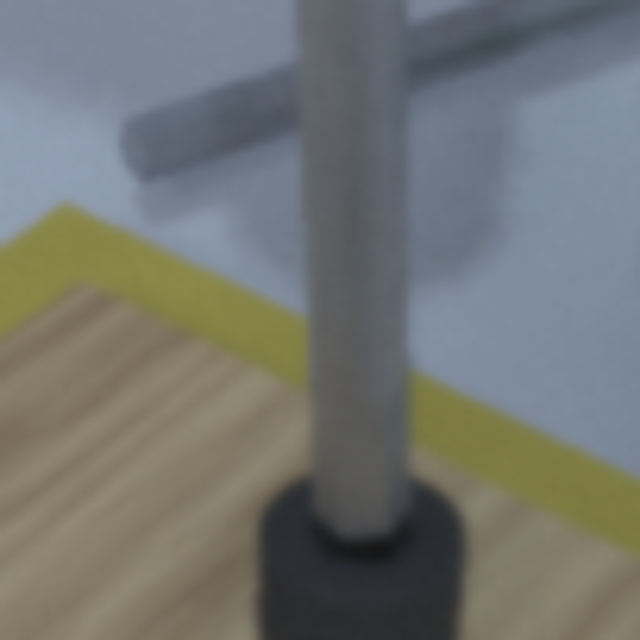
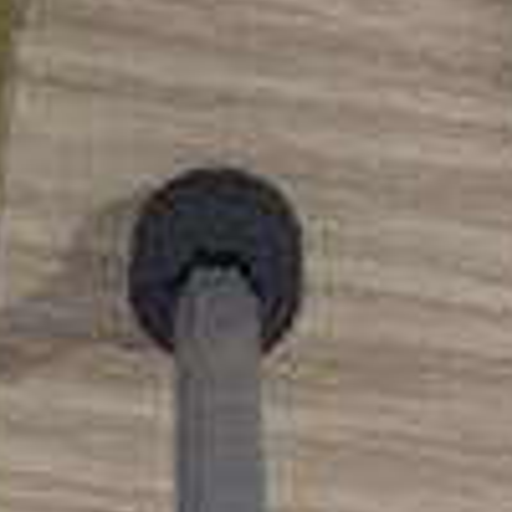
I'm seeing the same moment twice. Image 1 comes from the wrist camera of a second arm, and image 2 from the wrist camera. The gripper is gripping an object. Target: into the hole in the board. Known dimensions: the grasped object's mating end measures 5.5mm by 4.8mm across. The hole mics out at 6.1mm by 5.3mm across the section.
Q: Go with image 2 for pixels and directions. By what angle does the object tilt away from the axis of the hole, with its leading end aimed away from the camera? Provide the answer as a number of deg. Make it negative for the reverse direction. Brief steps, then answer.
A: If it were straight, the object would be seen about 24° from end-on
It's seen about 27° from end-on
Its rear end leans 27 - 24 = 3° away from the camera, so its leading end points toward the camera
Answer: -3
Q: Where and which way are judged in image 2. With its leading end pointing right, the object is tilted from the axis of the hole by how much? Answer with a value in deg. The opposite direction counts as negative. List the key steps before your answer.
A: Leading end at x=216, y=299
20 mm back along its center line: x=219, y=446
If it were straight, that would be at x=210, y=434
The difference has a component of 8.9 px right
At about 16.46 px/mm, that's 8.9 / 16.46 = 0.5 mm
Its rear end leans asin(0.5 / 20) = 1° that way, so its leading end points left
Answer: -1
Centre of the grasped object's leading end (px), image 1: x=361, y=511
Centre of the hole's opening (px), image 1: x=362, y=528
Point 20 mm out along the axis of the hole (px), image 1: x=374, y=243
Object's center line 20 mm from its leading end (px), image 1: x=355, y=224
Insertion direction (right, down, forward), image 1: [0.03, 0.73, 0.68]
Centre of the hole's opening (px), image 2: x=215, y=290
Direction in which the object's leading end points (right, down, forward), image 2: [-0.03, -0.50, 0.87]
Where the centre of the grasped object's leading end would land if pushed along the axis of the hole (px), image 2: x=216, y=291
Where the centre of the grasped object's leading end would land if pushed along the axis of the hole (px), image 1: x=361, y=528
